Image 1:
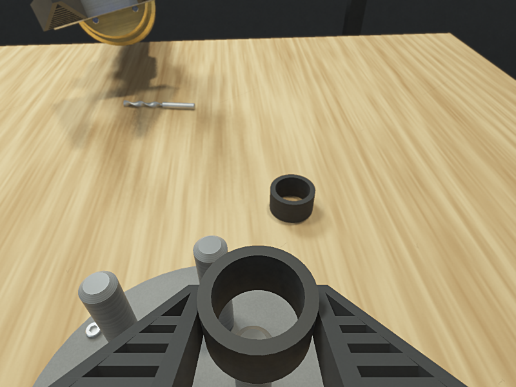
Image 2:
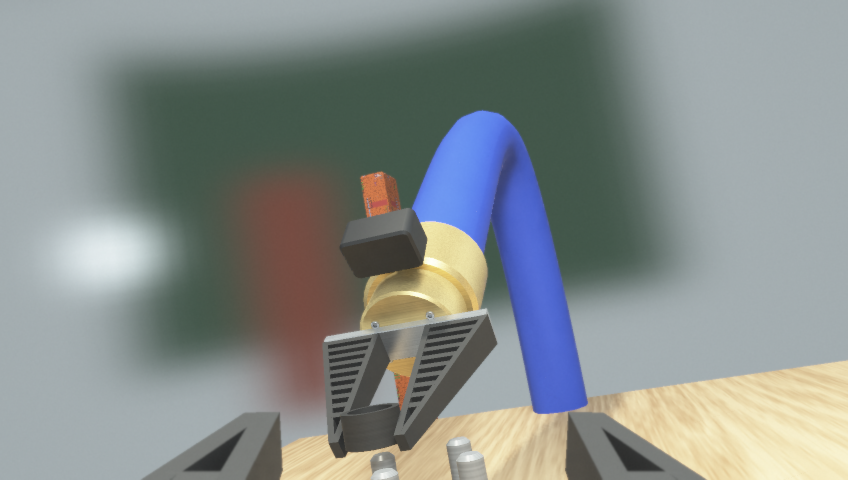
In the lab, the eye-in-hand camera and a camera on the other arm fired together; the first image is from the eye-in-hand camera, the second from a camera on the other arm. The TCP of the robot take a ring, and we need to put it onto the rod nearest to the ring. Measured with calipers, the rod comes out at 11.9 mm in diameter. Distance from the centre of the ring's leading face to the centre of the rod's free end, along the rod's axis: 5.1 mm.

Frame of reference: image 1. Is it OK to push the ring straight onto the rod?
Yes. It's lined up and straight, so guide it straight on.

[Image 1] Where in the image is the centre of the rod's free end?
(252, 342)

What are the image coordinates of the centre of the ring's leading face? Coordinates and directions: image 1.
(258, 326)

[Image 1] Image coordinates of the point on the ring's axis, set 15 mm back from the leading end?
(258, 296)

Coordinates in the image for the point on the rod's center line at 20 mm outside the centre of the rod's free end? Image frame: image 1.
(252, 304)

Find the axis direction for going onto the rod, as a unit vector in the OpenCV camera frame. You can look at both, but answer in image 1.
[0.00, 0.73, 0.68]

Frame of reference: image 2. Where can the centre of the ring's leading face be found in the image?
(375, 444)

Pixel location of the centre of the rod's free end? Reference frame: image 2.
(381, 453)

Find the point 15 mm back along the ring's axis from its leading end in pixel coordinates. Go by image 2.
(370, 412)

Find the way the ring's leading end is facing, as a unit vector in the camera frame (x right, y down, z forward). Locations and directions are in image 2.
[0.17, 0.98, -0.11]

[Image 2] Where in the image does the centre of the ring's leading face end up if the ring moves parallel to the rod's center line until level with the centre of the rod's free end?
(377, 455)

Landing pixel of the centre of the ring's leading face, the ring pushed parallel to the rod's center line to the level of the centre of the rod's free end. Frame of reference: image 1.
(257, 335)
